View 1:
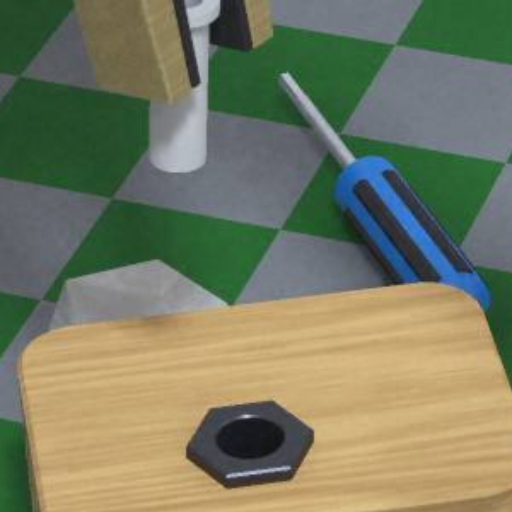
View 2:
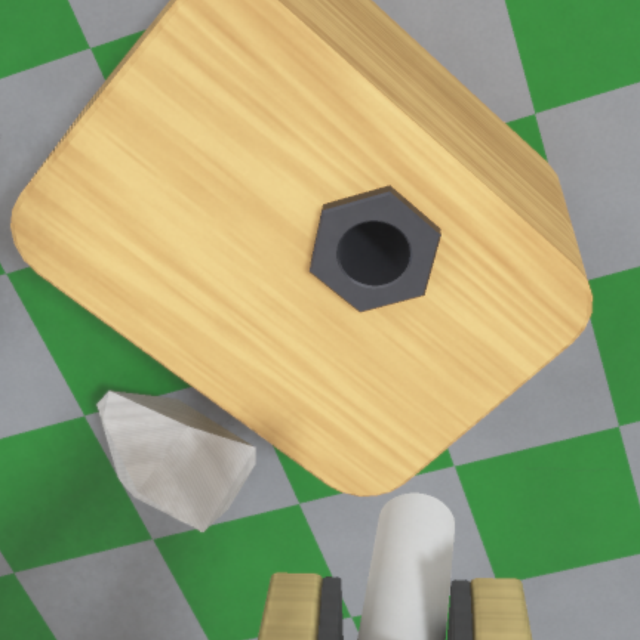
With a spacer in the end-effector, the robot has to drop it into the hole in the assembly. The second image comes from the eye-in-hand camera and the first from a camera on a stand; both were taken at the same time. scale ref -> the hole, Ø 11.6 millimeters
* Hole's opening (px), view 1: (249, 436)
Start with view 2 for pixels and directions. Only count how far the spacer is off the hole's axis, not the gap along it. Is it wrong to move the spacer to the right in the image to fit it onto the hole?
Yes
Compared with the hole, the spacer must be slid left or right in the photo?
Left
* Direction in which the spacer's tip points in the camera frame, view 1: [-0.08, 0.81, 0.58]
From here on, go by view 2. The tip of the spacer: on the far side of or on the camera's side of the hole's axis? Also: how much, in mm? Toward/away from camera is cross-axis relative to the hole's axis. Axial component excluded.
Far side, 6.1 mm
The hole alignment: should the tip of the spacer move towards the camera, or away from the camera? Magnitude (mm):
Towards, 6.1 mm
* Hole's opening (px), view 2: (374, 255)
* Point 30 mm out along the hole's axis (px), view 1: (242, 298)
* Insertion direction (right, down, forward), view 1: [-0.01, 0.78, 0.62]
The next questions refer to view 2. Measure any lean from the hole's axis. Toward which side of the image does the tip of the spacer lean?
Right
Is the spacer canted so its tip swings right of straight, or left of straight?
Right
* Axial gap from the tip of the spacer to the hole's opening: 59.7 mm
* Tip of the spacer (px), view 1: (177, 157)
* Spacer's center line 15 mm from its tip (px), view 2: (405, 610)
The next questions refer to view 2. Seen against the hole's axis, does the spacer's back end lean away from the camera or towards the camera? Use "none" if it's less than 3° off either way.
none
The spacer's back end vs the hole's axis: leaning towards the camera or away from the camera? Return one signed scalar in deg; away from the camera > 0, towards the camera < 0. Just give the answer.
-1
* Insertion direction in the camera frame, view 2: [0.04, -0.52, 0.85]
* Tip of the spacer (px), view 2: (416, 523)
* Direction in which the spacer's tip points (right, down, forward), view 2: [0.13, -0.50, 0.86]
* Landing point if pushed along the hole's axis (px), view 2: (415, 289)
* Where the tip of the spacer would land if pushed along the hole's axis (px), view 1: (197, 443)
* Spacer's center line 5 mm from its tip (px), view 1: (178, 131)
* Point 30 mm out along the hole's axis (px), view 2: (368, 350)
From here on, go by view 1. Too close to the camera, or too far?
Too close.
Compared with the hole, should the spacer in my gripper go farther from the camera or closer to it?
It should go farther from the camera.
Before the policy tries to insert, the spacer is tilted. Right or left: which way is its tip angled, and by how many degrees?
Left, 4 degrees
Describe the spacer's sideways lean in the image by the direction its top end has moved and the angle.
Right, 4°
